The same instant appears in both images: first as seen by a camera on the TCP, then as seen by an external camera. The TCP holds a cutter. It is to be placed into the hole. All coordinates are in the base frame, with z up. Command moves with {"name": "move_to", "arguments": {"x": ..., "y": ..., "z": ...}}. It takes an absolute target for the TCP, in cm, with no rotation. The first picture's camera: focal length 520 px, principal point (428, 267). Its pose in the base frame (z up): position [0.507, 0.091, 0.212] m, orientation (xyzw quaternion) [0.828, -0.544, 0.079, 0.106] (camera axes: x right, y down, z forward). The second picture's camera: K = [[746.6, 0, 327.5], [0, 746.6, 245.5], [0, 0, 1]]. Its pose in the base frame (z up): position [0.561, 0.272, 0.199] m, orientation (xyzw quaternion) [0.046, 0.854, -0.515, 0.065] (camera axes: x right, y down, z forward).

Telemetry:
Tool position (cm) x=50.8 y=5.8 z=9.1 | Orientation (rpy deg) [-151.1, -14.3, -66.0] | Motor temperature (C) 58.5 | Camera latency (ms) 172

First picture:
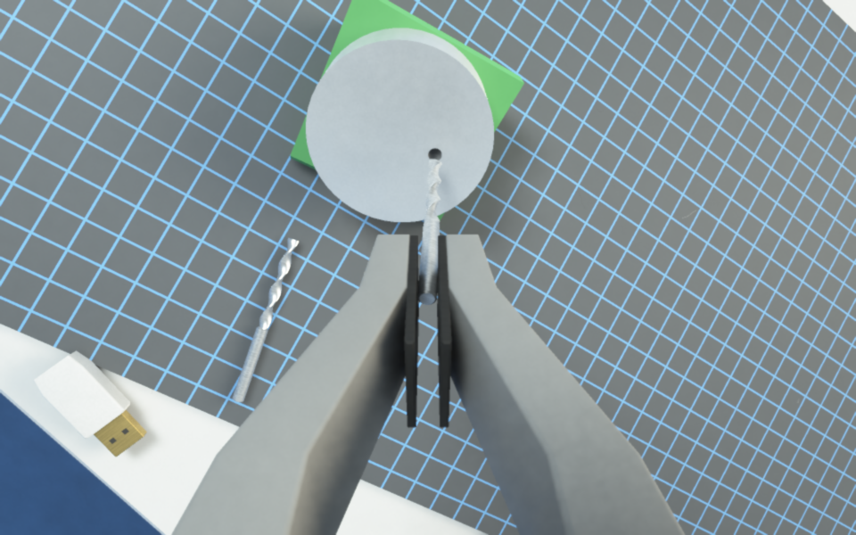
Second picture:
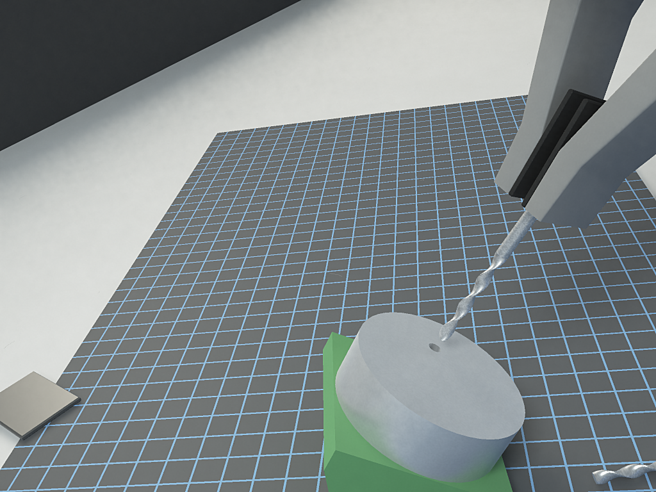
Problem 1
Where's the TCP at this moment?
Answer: x=50.8 y=5.8 z=9.1
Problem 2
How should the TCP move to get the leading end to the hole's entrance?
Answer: {"name": "move_to", "arguments": {"x": 51.1, "y": 5.8, "z": 8.8}}
